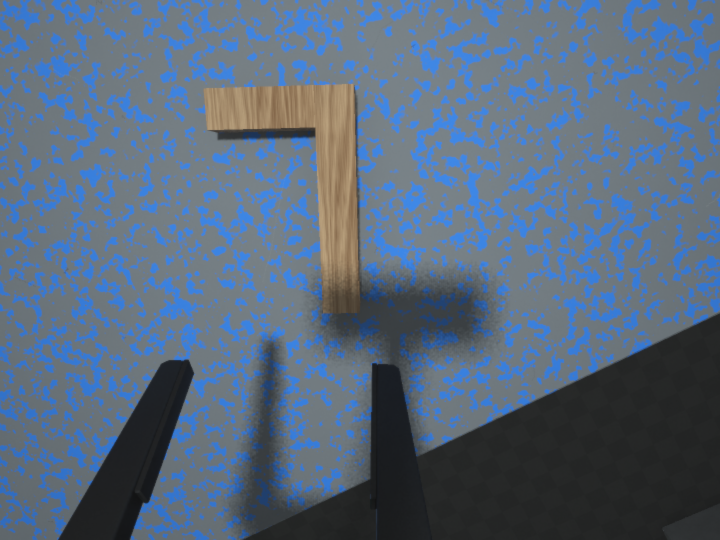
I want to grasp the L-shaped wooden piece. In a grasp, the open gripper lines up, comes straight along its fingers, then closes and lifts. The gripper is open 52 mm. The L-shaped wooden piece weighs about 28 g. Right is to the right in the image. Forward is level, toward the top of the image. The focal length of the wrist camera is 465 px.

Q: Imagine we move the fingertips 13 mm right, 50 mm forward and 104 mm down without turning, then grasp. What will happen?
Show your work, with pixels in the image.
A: Open fingertips: (291, 182) and (399, 183)
Their height above the table: 14 mm
Way in: clear.
The fingers overlap it by 3 mm from their tips.
Width at the pads: 18 mm
Once gripped, the pads press on it head-on.
Weight: about 28 g
Center of mass: (315, 174)
The pads can hold that.
Answer: It's held firmly, and lifts cleanly.

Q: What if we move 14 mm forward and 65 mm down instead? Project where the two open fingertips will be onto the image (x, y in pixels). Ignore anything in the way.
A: (248, 270) and (372, 272)

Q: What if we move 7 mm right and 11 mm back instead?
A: (217, 401) and (394, 405)
